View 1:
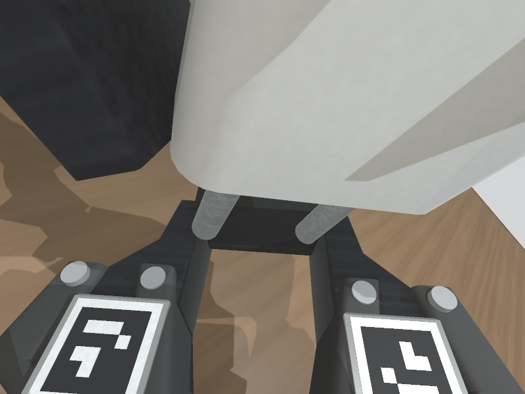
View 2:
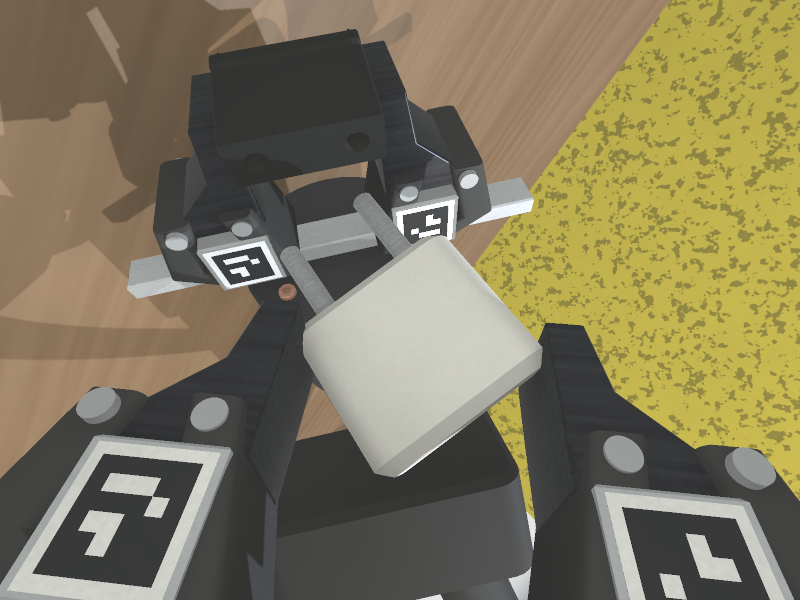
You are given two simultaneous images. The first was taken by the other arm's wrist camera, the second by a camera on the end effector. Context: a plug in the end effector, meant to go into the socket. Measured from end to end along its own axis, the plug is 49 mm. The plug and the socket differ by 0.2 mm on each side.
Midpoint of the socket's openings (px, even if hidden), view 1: [264, 187]
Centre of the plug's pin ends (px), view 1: [258, 232]
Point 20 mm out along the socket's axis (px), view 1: [269, 116]
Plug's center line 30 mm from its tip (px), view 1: [375, 93]
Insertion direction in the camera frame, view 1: [-0.03, 0.57, 0.82]
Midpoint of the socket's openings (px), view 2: [307, 152]
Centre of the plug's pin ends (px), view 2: [324, 225]
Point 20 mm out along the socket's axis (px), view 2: [325, 242]
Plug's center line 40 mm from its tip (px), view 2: [436, 378]
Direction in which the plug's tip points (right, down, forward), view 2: [-0.56, -0.74, 0.37]
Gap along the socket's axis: 6.5 mm
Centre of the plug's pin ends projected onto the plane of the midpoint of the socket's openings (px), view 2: [319, 201]
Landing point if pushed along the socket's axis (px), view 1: [257, 247]
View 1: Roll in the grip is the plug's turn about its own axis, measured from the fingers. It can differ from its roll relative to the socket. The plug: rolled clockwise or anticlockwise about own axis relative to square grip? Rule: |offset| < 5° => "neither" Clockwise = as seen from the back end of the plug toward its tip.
Anticlockwise
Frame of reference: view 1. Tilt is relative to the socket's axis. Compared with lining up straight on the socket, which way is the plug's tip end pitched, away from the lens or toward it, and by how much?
Toward the lens, 2°
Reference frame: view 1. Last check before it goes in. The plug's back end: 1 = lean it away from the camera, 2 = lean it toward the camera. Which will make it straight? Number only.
2
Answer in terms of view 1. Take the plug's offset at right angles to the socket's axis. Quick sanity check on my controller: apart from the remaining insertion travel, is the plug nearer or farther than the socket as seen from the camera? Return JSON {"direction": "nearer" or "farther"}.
{"direction": "nearer"}
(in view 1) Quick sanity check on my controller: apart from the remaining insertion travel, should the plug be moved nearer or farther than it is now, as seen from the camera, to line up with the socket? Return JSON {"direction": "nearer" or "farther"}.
{"direction": "farther"}
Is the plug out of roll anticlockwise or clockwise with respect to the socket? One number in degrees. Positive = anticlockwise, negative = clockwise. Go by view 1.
11
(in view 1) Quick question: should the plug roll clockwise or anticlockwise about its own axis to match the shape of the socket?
Clockwise
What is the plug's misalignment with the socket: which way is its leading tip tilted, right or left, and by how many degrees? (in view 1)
Left, 20 degrees
